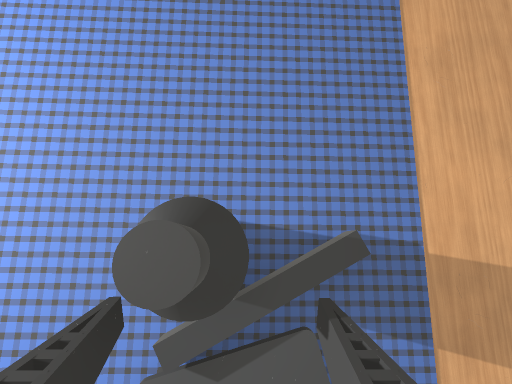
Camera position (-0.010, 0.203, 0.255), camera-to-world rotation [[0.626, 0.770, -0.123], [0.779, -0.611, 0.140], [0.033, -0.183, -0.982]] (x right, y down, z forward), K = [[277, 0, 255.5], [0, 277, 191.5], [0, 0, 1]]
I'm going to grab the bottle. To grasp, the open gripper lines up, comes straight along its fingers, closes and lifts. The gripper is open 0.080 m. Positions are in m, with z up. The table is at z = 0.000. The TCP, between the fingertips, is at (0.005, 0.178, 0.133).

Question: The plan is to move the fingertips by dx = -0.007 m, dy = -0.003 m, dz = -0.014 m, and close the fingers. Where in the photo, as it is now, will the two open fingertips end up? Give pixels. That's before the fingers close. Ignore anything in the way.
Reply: (122, 295) and (295, 296)

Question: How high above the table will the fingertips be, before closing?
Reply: 0.119 m

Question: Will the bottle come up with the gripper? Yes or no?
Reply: No

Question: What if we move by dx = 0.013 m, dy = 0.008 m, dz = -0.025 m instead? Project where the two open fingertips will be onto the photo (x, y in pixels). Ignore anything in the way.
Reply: (174, 310) and (334, 310)

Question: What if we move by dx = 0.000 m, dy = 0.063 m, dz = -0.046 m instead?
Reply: (244, 223) and (375, 225)

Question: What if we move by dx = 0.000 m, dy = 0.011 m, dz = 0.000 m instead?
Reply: (145, 293) and (337, 295)

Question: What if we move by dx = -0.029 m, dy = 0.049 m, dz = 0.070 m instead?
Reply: (94, 108) and (492, 118)
